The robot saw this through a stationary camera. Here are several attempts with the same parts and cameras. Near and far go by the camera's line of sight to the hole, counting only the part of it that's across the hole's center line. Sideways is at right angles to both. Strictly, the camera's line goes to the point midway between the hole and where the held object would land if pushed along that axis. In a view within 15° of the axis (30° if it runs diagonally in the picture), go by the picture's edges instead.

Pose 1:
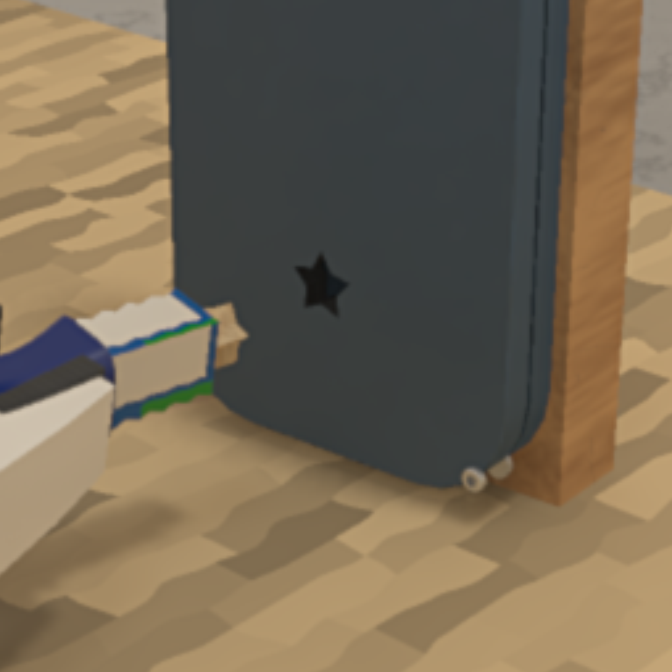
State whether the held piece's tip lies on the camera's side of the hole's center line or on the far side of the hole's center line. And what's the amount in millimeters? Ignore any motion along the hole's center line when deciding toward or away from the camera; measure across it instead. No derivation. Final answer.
1.4 mm to the camera's side

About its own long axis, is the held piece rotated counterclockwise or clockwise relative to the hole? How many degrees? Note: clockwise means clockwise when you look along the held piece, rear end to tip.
10° clockwise

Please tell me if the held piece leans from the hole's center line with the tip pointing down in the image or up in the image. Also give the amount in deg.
7° down

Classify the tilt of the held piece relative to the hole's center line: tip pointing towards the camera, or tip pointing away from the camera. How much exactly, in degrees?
8° towards

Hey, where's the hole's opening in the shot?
x=321, y=285

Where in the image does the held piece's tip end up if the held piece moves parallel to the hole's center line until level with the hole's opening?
x=325, y=280

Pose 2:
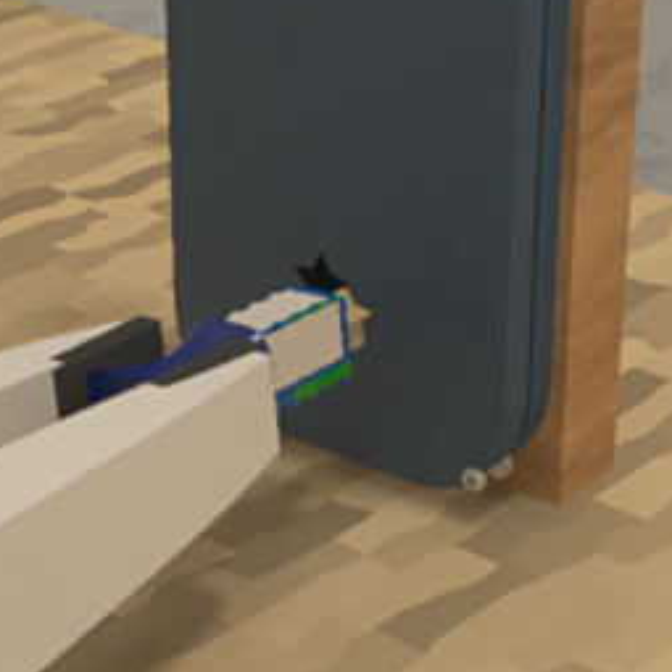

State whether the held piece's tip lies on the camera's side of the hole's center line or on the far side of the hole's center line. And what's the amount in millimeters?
8.0 mm to the camera's side

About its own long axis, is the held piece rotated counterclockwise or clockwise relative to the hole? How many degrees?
6° counterclockwise

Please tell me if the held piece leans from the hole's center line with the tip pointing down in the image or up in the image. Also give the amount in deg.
1° down

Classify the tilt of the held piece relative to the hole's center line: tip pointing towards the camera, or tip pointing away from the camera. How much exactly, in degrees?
1° towards

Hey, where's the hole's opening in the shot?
x=321, y=285

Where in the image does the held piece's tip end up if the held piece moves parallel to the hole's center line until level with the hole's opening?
x=370, y=304

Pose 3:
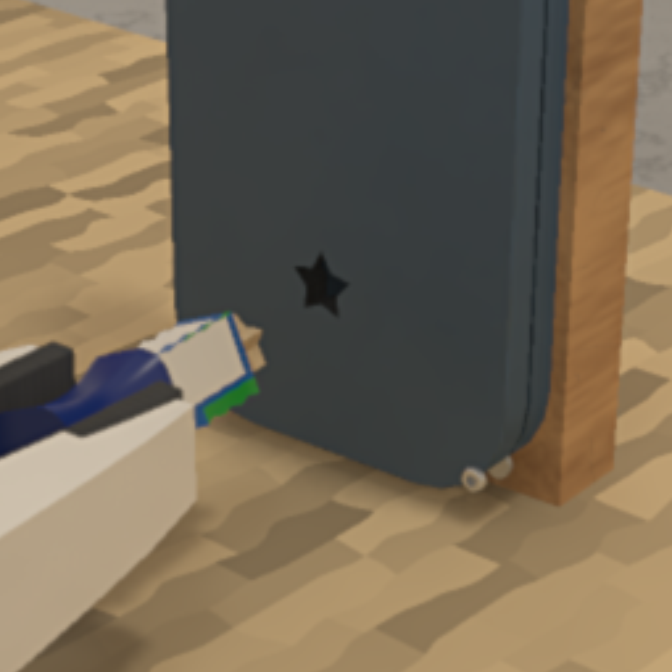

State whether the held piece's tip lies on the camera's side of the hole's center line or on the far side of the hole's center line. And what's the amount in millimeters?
0.2 mm to the camera's side

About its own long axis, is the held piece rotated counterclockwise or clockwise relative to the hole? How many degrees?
23° counterclockwise

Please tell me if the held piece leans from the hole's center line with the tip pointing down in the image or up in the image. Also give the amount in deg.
3° up

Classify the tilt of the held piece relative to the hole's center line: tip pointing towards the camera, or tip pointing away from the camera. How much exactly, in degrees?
6° away

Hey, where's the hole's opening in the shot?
x=321, y=285

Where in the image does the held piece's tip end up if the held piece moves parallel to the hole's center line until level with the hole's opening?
x=328, y=298

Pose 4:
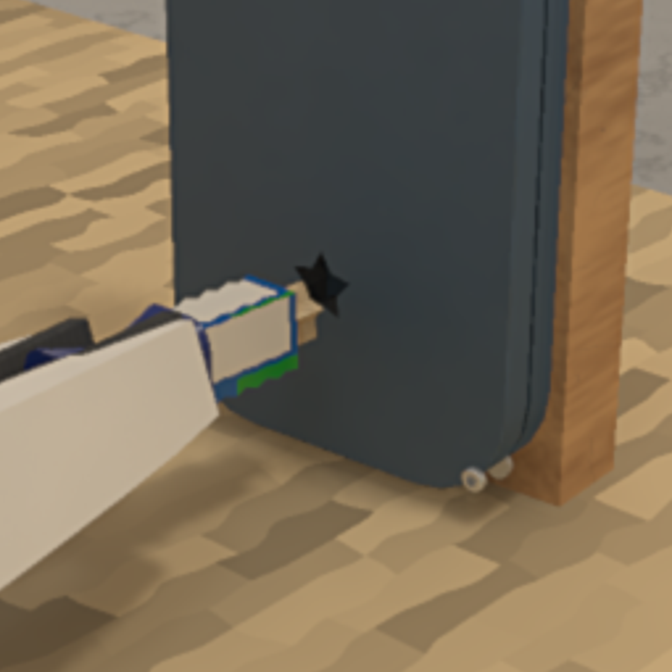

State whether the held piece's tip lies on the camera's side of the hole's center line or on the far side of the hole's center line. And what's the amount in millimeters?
1.4 mm to the far side

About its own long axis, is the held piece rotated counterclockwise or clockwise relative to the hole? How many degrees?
2° counterclockwise

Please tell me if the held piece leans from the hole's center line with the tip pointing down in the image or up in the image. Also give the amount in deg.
4° down

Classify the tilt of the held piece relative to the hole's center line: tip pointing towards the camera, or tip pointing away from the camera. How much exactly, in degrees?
5° towards

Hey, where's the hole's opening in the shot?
x=321, y=285

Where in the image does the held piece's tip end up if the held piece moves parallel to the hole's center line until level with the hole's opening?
x=321, y=299

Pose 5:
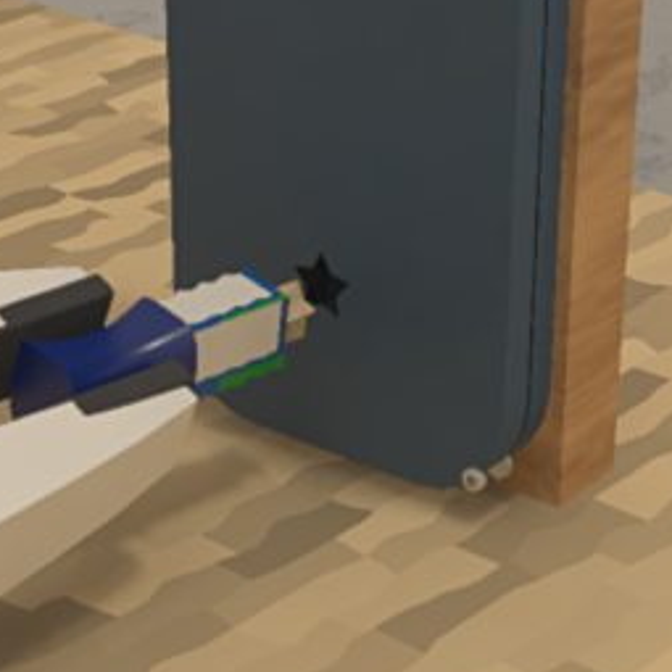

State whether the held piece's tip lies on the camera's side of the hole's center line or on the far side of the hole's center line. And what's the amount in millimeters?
2.5 mm to the far side

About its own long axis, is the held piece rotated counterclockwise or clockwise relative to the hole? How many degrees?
8° clockwise

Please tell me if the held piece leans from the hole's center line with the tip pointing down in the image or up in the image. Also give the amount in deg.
5° down

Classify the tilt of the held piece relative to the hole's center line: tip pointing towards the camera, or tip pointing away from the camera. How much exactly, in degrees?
7° towards

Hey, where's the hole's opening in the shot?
x=321, y=285

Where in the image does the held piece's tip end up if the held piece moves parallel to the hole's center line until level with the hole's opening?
x=314, y=296

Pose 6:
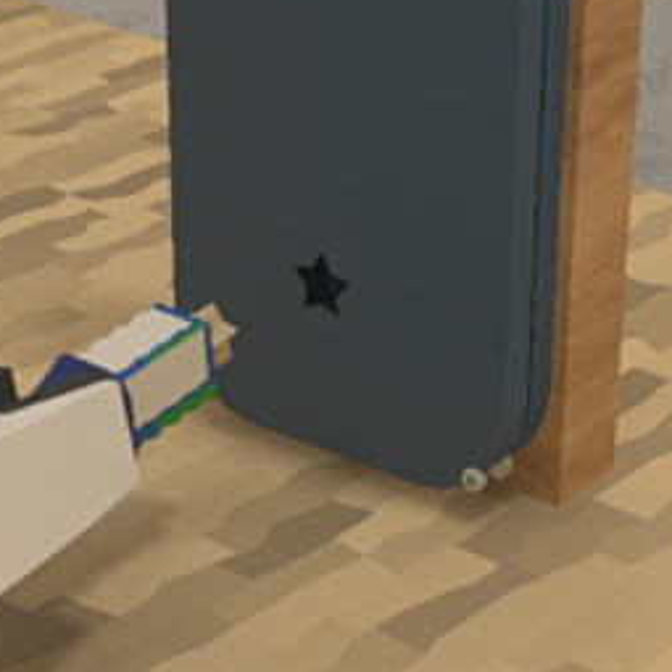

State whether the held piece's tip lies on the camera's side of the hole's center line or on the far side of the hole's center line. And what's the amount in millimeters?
1.1 mm to the far side

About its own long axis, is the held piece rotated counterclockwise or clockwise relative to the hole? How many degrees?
2° clockwise

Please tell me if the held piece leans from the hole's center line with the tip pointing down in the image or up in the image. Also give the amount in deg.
6° up

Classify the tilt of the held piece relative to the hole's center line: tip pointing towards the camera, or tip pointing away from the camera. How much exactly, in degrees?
4° towards

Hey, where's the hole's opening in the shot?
x=321, y=285

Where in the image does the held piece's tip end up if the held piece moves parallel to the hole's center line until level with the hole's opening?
x=313, y=280

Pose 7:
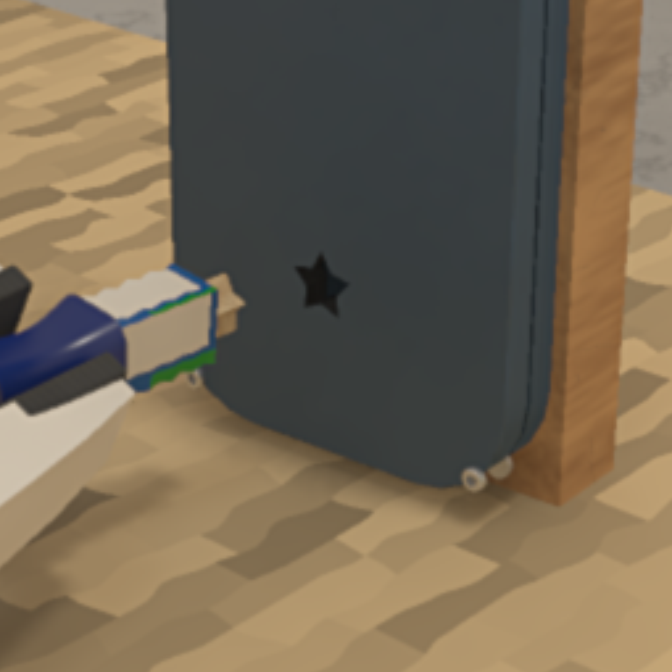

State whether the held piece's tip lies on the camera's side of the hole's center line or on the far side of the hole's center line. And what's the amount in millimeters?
4.3 mm to the far side

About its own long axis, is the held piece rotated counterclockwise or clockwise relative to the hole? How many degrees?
6° clockwise

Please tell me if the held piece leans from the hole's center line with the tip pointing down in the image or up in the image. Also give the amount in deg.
3° down

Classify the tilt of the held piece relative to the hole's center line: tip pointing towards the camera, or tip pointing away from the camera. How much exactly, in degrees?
5° towards

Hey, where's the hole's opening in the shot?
x=321, y=285

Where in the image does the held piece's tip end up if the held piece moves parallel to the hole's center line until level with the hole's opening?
x=291, y=267

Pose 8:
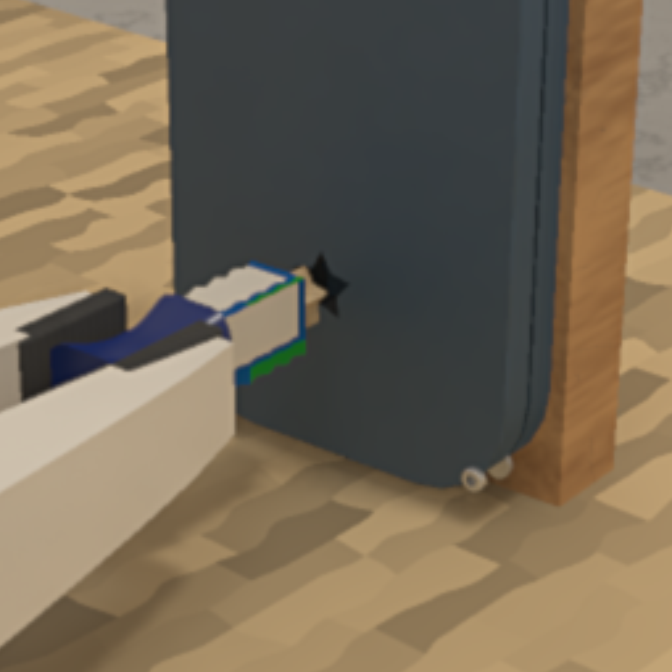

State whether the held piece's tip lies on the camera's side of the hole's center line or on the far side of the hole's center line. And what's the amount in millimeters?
0.0 mm

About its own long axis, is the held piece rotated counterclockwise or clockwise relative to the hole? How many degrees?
0°

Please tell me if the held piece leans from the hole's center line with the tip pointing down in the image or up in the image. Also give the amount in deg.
0°

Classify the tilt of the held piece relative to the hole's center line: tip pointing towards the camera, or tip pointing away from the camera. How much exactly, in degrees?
0°

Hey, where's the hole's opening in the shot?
x=321, y=285

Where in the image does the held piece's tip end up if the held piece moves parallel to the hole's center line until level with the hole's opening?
x=321, y=285
